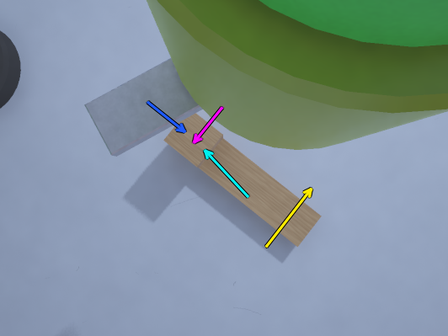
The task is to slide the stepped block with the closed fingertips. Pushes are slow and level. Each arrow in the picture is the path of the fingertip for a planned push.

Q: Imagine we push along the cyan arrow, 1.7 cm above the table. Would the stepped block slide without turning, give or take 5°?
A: Yes.
